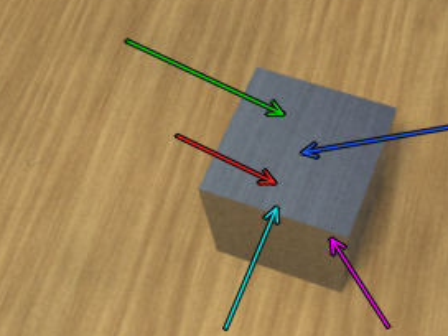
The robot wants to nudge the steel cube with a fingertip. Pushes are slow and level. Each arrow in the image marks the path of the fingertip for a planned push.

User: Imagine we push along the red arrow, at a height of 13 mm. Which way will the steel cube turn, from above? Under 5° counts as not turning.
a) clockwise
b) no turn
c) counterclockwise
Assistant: b
